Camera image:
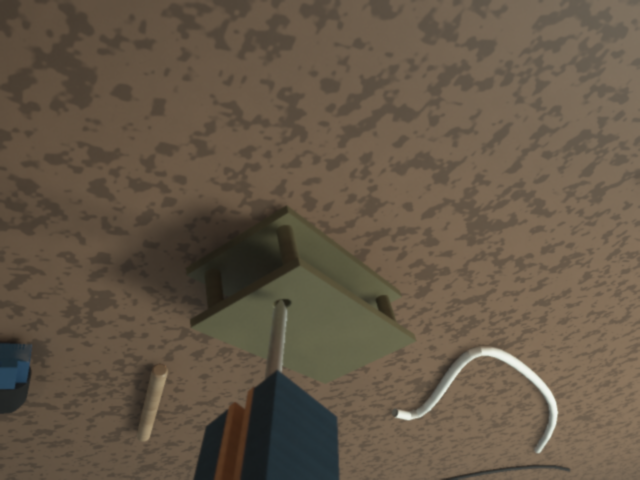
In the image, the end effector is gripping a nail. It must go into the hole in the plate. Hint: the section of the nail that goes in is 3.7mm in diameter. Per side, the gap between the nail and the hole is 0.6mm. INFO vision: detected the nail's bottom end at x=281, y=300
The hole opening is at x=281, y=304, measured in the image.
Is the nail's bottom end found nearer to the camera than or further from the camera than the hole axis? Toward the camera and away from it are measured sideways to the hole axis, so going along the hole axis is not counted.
Nearer
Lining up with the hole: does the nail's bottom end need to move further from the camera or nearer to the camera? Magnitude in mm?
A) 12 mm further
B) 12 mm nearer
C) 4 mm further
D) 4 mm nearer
C
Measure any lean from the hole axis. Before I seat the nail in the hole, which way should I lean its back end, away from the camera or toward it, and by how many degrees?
Away from the camera, by 27 degrees.
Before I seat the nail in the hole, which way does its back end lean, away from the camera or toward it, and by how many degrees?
Toward the camera, by 27 degrees.
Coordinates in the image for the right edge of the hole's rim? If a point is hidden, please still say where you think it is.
x=290, y=302
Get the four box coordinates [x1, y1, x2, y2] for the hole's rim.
[273, 299, 290, 308]
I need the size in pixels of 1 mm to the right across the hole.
3.5
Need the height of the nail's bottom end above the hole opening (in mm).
1 mm
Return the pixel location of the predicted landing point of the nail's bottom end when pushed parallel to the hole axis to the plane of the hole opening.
x=280, y=296
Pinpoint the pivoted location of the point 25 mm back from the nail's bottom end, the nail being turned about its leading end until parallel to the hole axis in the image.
x=296, y=384
